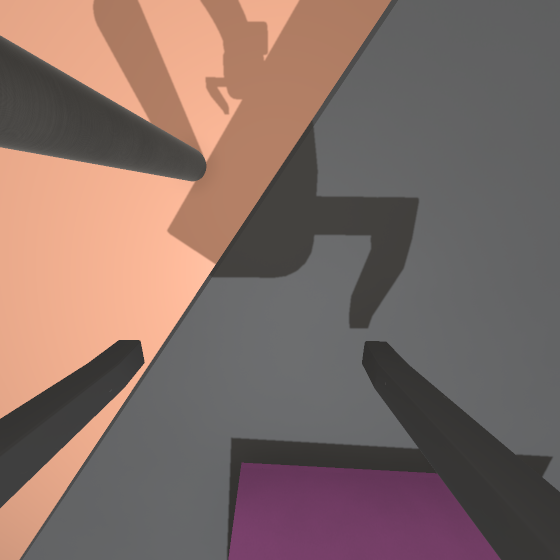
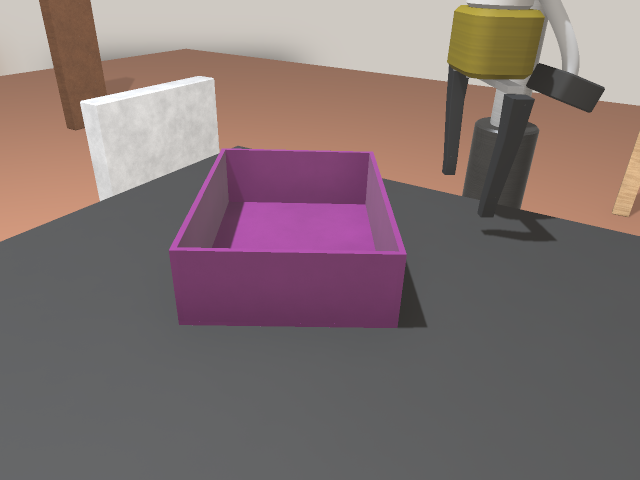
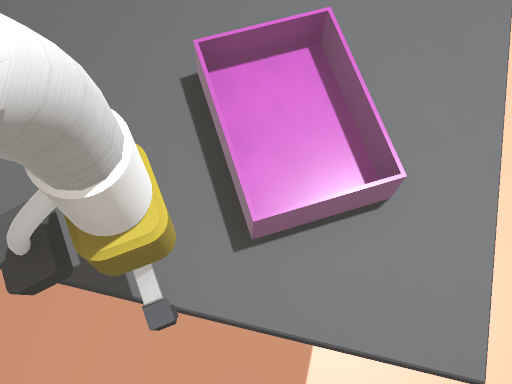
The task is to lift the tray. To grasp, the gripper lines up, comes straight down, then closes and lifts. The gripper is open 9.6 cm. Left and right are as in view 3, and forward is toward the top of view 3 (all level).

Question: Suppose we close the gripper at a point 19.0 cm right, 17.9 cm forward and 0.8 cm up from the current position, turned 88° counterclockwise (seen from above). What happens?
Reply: It's held firmly, and lifts cleanly.
